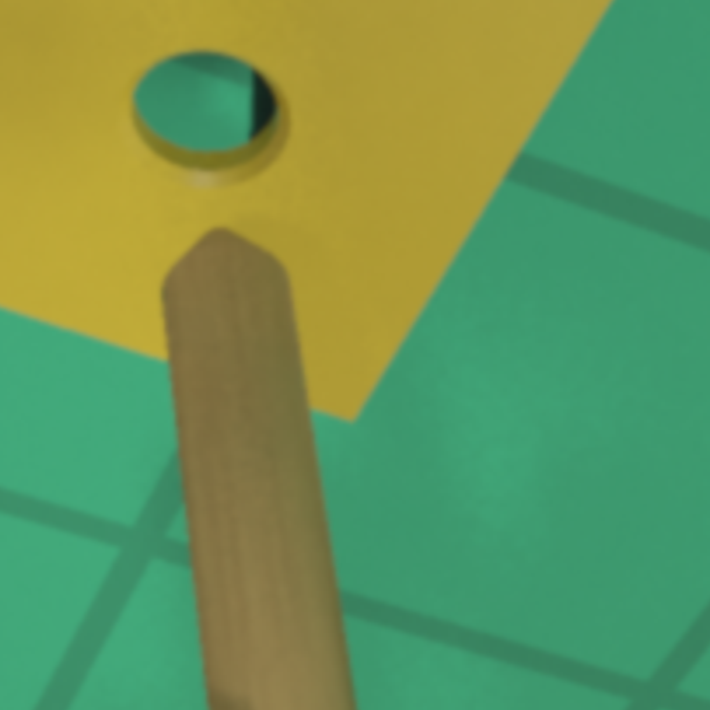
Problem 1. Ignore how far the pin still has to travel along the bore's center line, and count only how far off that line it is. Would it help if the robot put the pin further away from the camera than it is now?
No
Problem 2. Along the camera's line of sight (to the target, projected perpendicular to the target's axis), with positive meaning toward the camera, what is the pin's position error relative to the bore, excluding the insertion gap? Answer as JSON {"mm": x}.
{"mm": -1}
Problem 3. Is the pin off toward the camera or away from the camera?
away from the camera
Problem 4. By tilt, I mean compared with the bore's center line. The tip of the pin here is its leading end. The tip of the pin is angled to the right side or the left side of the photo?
It is angled to the left side.
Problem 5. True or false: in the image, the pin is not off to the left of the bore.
True
